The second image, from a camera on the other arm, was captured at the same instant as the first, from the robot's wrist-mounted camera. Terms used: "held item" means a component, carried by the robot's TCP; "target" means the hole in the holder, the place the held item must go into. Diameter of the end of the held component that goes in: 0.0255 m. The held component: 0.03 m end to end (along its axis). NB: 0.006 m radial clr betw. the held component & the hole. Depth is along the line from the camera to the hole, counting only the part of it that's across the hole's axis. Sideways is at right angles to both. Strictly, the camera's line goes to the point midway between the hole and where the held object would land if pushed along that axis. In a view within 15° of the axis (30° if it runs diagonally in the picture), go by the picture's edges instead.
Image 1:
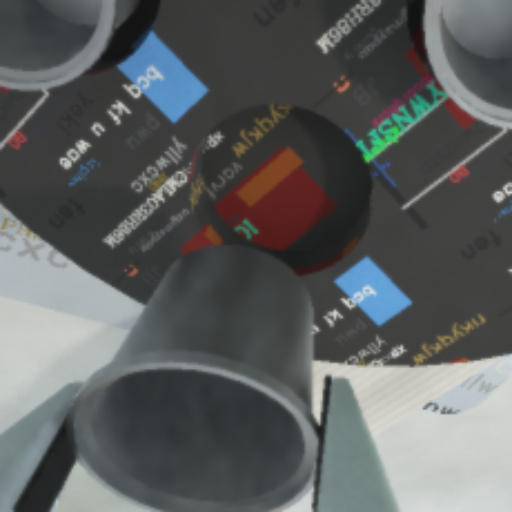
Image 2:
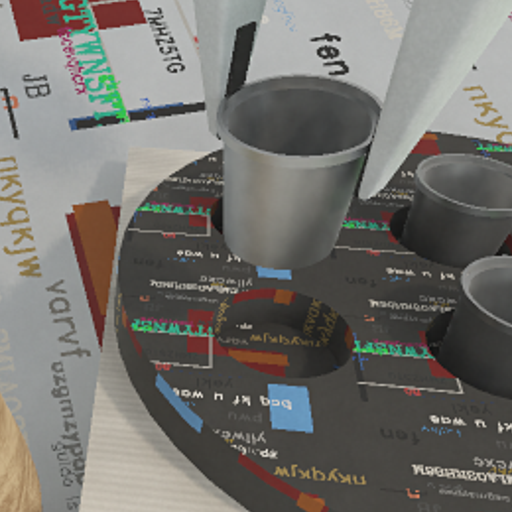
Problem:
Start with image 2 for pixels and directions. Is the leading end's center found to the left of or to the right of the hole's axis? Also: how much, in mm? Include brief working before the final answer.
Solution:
Leading end at (279, 235), hole at (282, 330)
Gap along the axis ≈ 30.0 mm
Pushed straight in, it lands at (252, 333)
Its miss has a component of 27.9 px to the left
Scale that way ≈ 3.87 px/mm
Offset = 27.9 / 3.87 = 7.2 mm
=> 7.2 mm left

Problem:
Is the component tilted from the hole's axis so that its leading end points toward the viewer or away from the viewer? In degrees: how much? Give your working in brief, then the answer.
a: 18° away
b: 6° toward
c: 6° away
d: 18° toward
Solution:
Leading end at (279, 235)
30 mm back along its center line: (300, 113)
If it were straight, that would be at (313, 108)
The difference has a component of 6.5 px toward the viewer
At about 2.07 px/mm, that's 6.5 / 2.07 = 3.1 mm
Its tail end leans asin(3.1 / 30) = 6° that way, so its leading end points away from the viewer
=> c

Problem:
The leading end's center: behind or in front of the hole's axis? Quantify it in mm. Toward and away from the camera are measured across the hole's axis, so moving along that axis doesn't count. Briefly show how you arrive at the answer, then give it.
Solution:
Image 2: leading end at (279, 235), hole at (282, 330)
Image 1: leading end at (236, 306), hole at (281, 196)
Let g be the gap along the axis, d the offset away from image 2's camera, and s the offset to the right in image 2
s ≈ -7.2 mm
In image 2 it looks 21.3 mm out along the axis: 0.8 g + 0.6 d + 0.01 s = 21.3
In image 1 it looks 19.9 mm out along the axis: 0.41 g - 0.63 d - 0.66 s = 19.9
Solving: g = 30.1 mm, d = -4.5 mm
=> 4.5 mm in front

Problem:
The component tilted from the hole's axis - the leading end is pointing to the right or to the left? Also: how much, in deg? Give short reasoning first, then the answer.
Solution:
Leading end at (279, 235)
30 mm back along its center line: (300, 113)
If it were straight, that would be at (313, 108)
The difference has a component of 11.2 px to the left
At about 5.0 px/mm, that's 11.2 / 5.0 = 2.2 mm
Its tail end leans asin(2.2 / 30) = 4° that way, so its leading end points to the right
=> 4° right
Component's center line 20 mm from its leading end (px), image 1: (211, 395)
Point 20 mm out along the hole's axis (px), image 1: (268, 241)
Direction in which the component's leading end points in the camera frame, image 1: [0.04, -0.62, 0.78]
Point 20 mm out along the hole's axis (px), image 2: (301, 267)
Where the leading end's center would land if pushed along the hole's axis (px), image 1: (262, 228)
